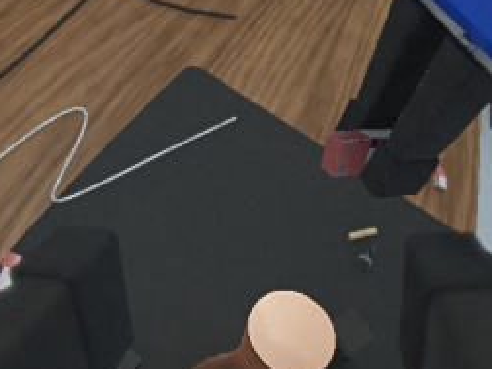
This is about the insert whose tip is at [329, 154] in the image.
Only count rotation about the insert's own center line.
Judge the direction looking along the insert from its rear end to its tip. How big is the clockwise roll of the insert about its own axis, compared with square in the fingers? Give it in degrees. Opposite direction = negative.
18
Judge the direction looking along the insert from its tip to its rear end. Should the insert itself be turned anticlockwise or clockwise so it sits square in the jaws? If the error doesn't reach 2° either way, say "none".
clockwise
